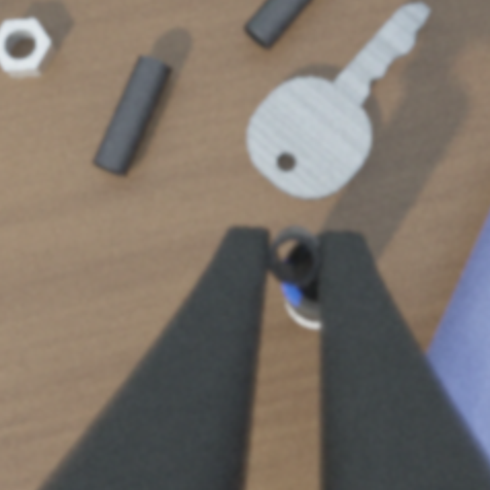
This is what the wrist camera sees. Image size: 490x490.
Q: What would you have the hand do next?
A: Tilt the gripped spacer's rear end 12° toward the top of the picture, pivoting on its leading end. Shift the gripped spacer 4.0 mm to the right and 3.7 mm toward the bottom of the picture. Then push it straight in.
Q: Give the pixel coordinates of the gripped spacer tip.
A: (295, 248)
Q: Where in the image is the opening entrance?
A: (321, 273)
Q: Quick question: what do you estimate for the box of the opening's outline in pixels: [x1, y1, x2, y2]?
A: [291, 244, 350, 303]
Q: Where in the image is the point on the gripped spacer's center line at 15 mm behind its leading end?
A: (294, 256)
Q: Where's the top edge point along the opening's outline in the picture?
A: (321, 244)
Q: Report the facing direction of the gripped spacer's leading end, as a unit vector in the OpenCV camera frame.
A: [-0.01, 0.06, 1.00]
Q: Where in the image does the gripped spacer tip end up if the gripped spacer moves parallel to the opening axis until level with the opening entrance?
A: (295, 249)
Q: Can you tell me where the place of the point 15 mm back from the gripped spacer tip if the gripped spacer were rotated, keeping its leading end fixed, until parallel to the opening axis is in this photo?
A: (293, 233)
